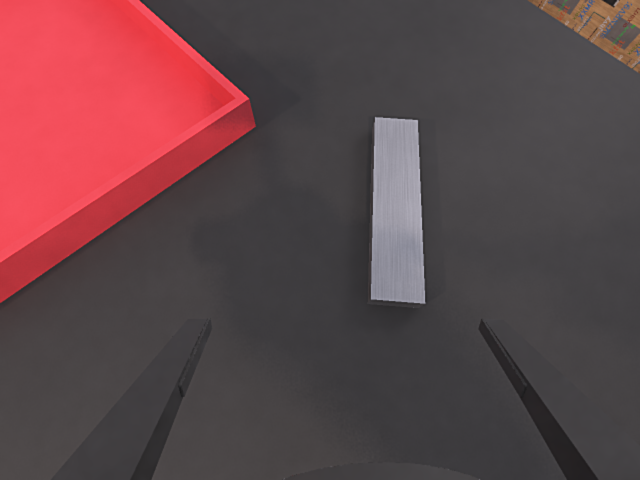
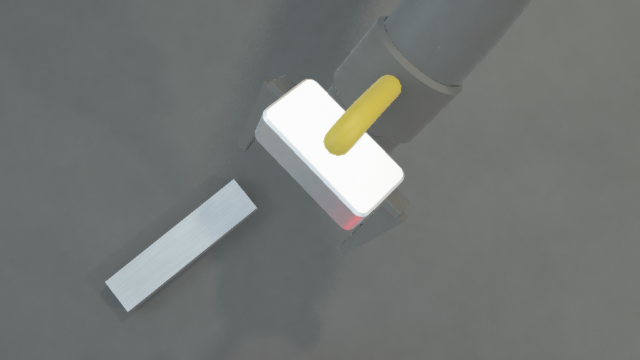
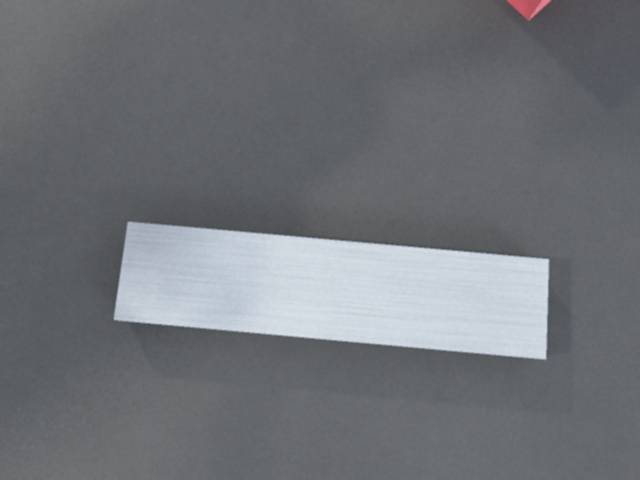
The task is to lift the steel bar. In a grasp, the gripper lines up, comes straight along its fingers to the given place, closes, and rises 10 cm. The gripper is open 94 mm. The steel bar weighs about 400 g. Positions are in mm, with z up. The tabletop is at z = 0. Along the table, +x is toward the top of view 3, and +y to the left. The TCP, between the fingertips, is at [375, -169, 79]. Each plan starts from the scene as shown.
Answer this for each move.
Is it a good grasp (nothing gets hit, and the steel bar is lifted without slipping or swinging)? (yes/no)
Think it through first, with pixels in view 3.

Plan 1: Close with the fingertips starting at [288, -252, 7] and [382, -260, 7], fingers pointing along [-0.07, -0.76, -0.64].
Open fingertips: [320, 441] and [346, 144]
Their height above the table: 7 mm
Way in: clear.
The fingers overlap it by 12 mm from their tips.
Width at the pads: 30 mm
Once gripped, the pads press on it head-on.
Weight: about 400 g
Center of mass: [332, 290]
The pads can hold that.
Answer: yes

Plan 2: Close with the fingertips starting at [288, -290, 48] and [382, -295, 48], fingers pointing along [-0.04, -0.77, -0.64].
Open fingertips: [486, 476] and [488, 93]
Their height above the table: 48 mm
Way in: clear.
Between the pads: nothing. They close 44 mm to the side of it.
Answer: no

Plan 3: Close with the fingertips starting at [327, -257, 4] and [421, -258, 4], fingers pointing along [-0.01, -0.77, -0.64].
Open fingertips: [337, 312] and [339, 37]
Their height above the table: 4 mm
Way in: a finger hits the steel bar at [296, 312].
Answer: no

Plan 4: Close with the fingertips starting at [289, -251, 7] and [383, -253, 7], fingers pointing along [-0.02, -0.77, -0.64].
Open fingertips: [319, 437] and [326, 140]
Their height above the table: 7 mm
Way in: clear.
The fingers overlap it by 12 mm from their tips.
Width at the pads: 30 mm
Once gripped, the pads press on it about 5° from head-on.
Weight: about 400 g
Center of mass: [332, 290]
The pads can hold that.
Answer: yes

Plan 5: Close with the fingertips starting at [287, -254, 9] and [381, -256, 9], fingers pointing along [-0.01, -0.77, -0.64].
Open fingertips: [330, 446] and [332, 145]
Their height above the table: 9 mm
Way in: clear.
The fingers overlap it by 9 mm from their tips.
Width at the pads: 30 mm
Once gripped, the pads press on it about 5° from head-on.
Weight: about 400 g
Center of mass: [332, 290]
The pads can hold that.
Answer: yes
